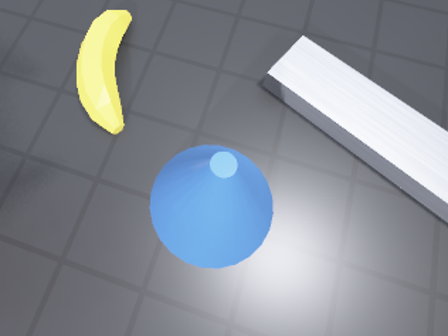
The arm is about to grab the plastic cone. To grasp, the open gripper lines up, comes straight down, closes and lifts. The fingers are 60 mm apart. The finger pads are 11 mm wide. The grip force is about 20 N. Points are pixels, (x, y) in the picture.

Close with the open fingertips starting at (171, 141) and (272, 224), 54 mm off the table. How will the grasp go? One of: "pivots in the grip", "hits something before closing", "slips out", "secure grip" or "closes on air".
secure grip
